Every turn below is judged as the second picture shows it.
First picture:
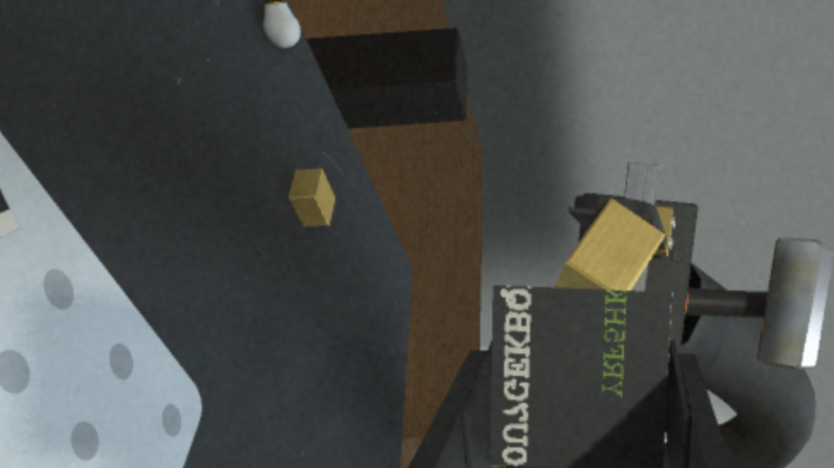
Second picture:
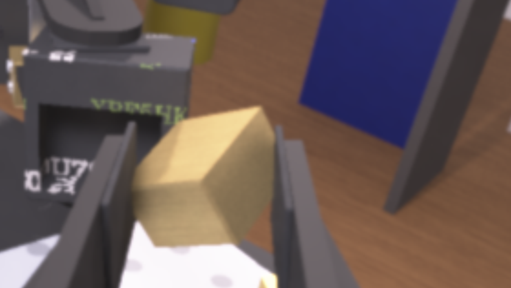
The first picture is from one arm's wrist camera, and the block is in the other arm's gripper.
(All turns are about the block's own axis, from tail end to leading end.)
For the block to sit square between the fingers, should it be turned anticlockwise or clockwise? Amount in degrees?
30 degrees clockwise
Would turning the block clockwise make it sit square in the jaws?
yes
